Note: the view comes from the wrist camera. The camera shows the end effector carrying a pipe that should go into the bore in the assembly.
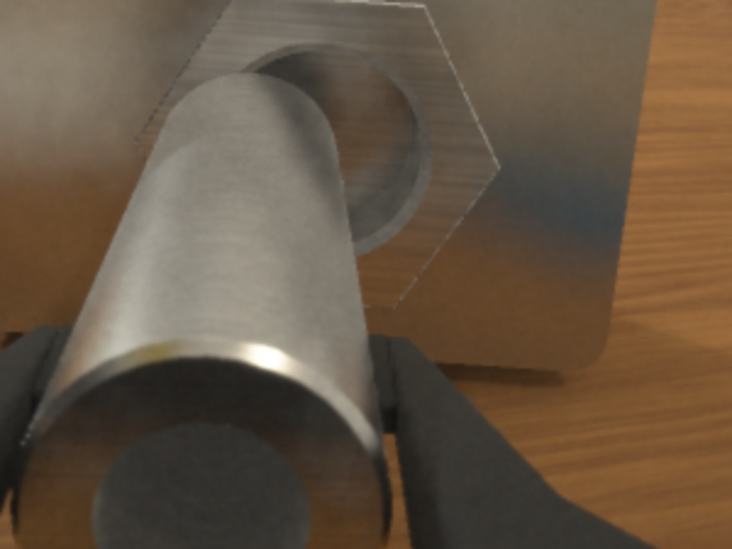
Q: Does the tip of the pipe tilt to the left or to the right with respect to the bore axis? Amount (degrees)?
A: left, 2°

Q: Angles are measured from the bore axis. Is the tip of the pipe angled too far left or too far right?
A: Too far left

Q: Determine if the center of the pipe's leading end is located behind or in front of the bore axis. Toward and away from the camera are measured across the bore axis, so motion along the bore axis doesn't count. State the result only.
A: behind

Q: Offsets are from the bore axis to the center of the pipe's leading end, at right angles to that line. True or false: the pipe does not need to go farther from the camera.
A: True

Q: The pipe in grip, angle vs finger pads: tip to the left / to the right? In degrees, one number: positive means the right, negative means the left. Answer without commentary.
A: 0

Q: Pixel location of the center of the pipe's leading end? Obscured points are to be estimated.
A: (247, 160)

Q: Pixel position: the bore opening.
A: (318, 155)

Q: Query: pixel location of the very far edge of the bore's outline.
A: (306, 252)

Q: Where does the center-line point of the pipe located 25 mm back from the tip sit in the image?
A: (240, 212)

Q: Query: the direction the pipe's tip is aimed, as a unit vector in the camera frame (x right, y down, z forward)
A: [-0.03, -0.20, 0.98]

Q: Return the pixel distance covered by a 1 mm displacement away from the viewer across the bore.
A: 5.1

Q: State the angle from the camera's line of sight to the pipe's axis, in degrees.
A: 20°

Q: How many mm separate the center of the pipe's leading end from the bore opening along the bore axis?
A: 0.8 mm

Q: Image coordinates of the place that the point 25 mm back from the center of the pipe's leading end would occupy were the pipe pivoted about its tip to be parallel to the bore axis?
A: (235, 209)

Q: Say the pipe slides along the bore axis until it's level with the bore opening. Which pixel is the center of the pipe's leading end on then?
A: (247, 159)
